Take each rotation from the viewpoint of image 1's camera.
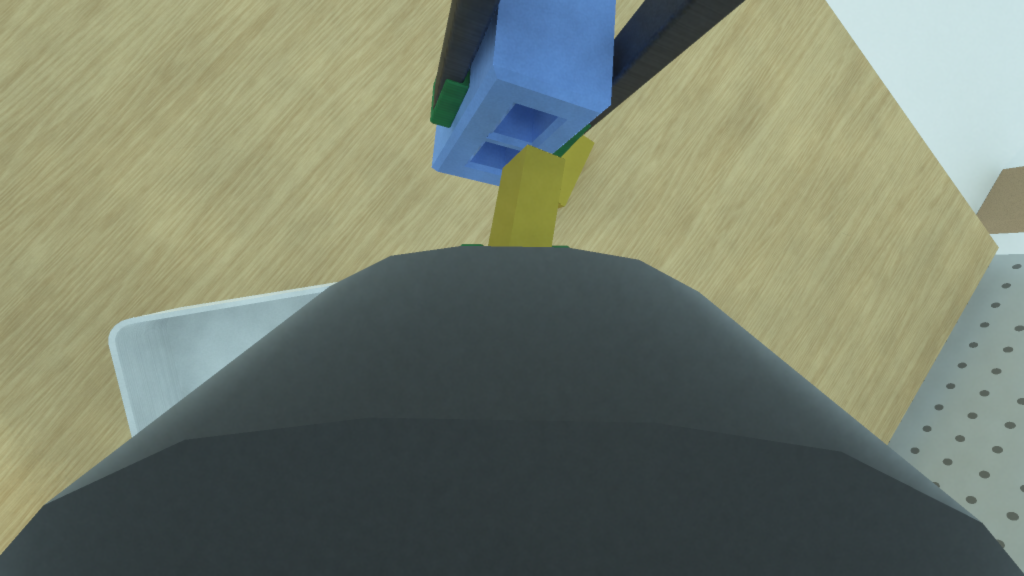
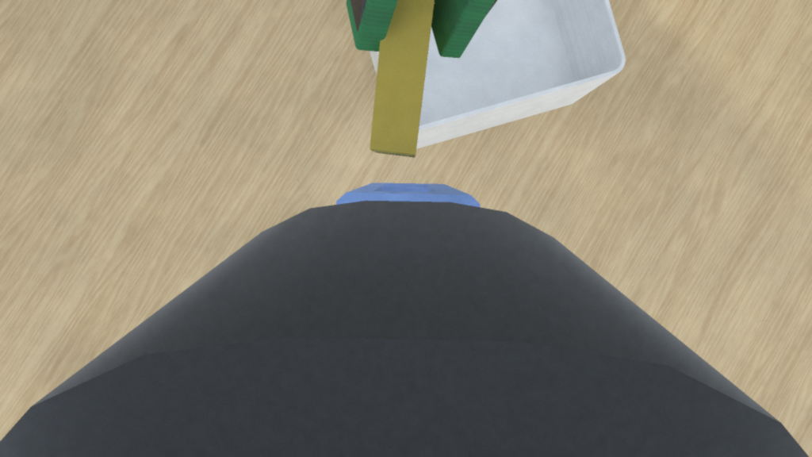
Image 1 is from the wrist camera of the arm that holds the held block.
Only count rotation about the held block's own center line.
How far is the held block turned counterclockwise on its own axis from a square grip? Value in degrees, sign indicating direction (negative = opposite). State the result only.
-24
